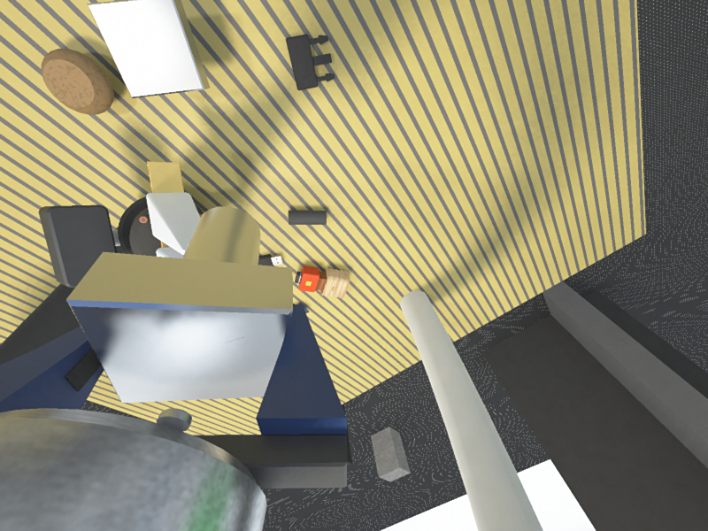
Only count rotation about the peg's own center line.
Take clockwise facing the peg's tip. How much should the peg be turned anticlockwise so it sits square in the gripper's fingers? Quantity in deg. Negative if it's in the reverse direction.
-14
